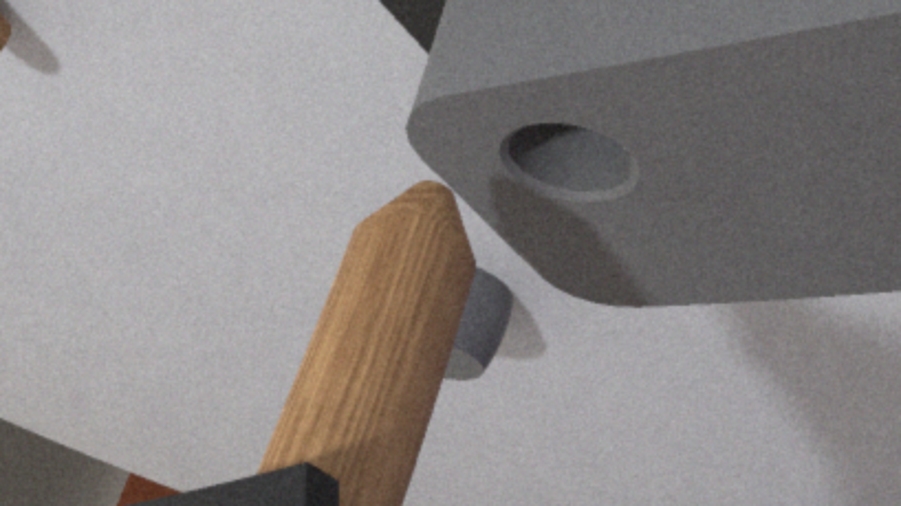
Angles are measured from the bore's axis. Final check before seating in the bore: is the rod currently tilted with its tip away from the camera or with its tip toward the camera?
It is tilted with its tip 8° away from the camera.

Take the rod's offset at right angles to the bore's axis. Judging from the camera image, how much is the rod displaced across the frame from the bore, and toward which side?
15.2 mm toward the left

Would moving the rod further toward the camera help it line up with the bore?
No

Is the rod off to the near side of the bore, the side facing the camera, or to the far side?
near

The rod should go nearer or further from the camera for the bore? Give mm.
Further, 3.0 mm.
